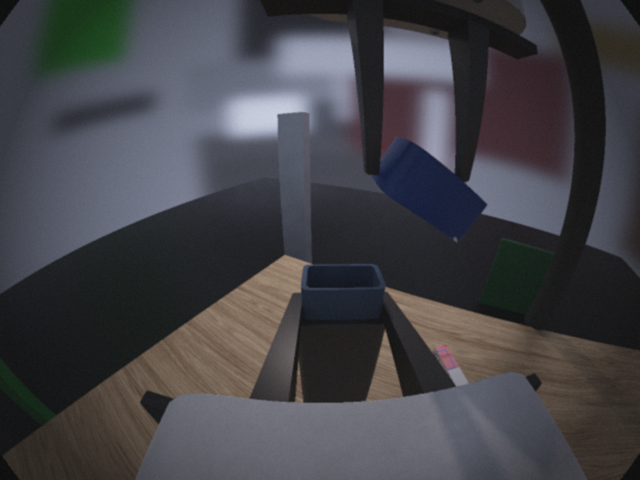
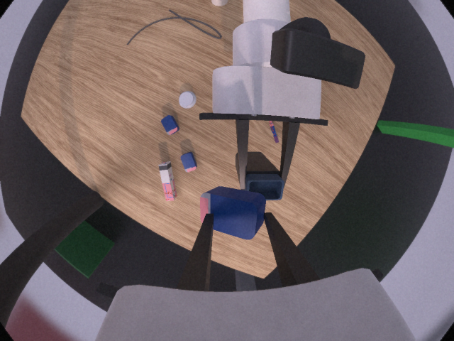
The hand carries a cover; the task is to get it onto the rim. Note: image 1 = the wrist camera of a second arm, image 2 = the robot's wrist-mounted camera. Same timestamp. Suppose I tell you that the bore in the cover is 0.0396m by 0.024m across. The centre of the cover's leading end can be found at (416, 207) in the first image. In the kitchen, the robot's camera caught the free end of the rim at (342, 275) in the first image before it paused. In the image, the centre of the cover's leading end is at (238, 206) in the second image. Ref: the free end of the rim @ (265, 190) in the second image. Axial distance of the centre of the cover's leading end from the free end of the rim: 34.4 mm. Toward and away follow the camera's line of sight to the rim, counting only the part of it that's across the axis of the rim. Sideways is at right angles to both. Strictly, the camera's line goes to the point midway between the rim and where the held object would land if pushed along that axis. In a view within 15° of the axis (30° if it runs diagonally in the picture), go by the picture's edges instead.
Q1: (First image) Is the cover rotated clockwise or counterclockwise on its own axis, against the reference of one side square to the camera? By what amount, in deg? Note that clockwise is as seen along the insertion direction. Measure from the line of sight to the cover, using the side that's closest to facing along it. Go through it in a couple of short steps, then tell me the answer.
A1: Across its leading end, its midline runs from (374, 181) to (449, 231)
Square to the camera, that would run from (375, 177) to (455, 240)
So it's rolled about 29° counterclockwise
Answer: 29° counterclockwise

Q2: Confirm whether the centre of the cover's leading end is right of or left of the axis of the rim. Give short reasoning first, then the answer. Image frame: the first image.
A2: Leading end at (416, 207), rim at (342, 275)
Gap along the axis ≈ 34.4 mm
Pushed straight on, it lands at (404, 277)
Its miss has a component of 62.5 px right
Scale that way ≈ 2.09 px/mm
Offset = 62.5 / 2.09 = 29.9 mm
Answer: right

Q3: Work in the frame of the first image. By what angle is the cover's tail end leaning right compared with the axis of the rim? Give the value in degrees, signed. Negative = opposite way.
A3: 30
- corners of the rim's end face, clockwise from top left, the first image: (303, 264), (376, 263), (387, 288), (300, 289)
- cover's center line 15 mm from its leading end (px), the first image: (436, 179)
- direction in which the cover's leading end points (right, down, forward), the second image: [0.47, -0.16, 0.87]
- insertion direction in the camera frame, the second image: [-0.01, -0.31, 0.95]
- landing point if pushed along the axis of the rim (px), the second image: (235, 188)

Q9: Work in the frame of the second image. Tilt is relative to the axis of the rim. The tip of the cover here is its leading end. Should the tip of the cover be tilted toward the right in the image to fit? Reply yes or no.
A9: no

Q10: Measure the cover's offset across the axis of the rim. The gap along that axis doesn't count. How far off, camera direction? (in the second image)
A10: 13.1 mm too close to the camera.

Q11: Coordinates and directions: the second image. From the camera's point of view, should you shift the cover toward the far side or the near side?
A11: The far side

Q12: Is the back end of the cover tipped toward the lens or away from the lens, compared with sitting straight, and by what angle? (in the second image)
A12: Toward the lens, 18°

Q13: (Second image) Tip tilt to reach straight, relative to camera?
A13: 18° toward the camera.
